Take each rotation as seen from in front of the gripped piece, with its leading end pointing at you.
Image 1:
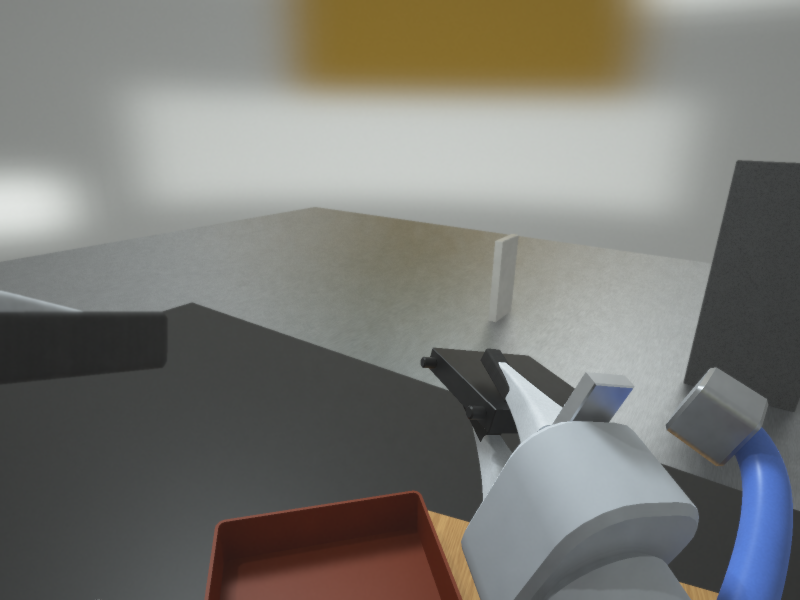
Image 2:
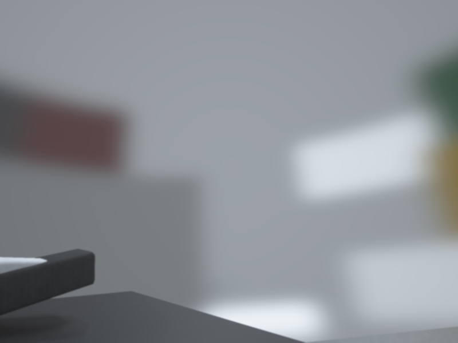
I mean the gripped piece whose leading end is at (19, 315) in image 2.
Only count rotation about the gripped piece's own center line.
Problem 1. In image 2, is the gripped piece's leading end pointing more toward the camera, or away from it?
Away
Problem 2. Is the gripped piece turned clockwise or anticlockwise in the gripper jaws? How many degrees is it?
Anticlockwise, 15 degrees
